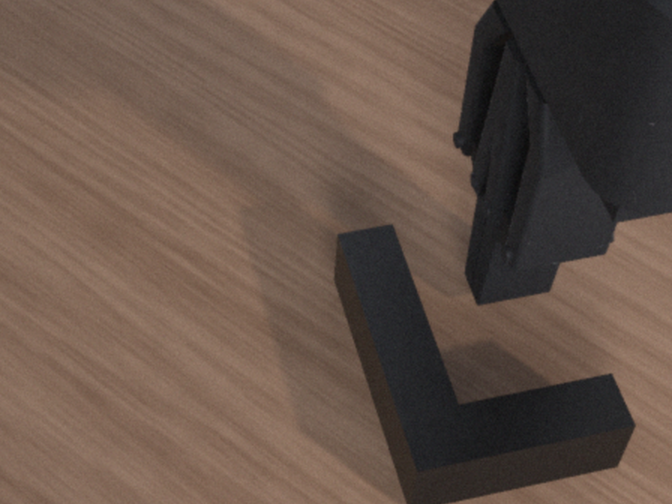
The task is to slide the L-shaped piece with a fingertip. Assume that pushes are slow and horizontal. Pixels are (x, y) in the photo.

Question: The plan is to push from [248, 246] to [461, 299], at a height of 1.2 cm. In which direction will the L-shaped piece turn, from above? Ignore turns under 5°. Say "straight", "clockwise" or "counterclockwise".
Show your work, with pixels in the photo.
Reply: In the photo, it goes mostly right.
The center of mass is at [448, 387].
The push's line passes above the center of mass.
Pushing right, above the center of mass, turns it clockwise.
Answer: clockwise
